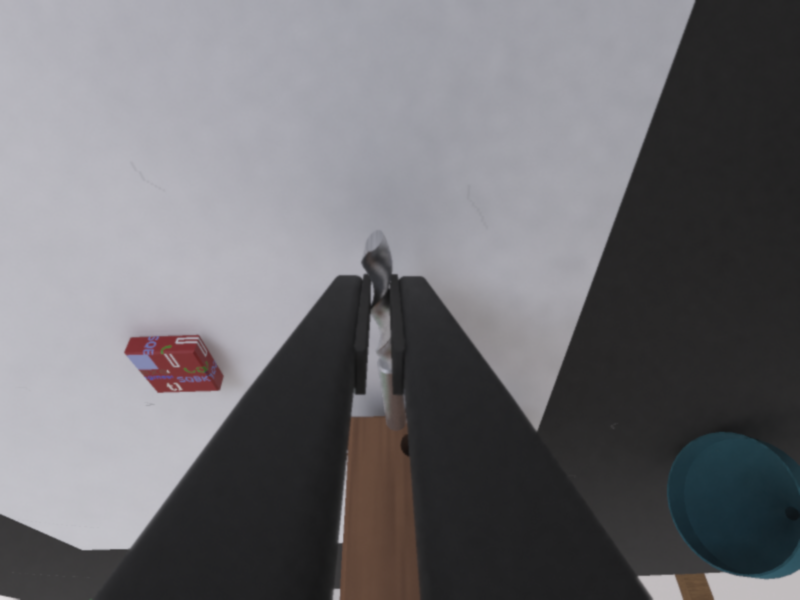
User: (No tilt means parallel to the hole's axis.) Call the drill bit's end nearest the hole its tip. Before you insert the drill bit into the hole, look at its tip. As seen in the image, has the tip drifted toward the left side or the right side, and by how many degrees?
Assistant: The right side, 3 degrees

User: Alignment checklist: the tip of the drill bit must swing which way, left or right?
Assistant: left

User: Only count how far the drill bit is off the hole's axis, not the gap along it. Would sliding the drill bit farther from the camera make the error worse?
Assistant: Yes

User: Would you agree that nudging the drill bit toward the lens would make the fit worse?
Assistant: No

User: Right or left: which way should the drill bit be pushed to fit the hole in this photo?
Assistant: It should be pushed to the right.

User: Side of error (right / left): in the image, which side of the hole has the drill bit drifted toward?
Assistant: Left

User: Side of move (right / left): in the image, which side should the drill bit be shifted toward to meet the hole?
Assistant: Right
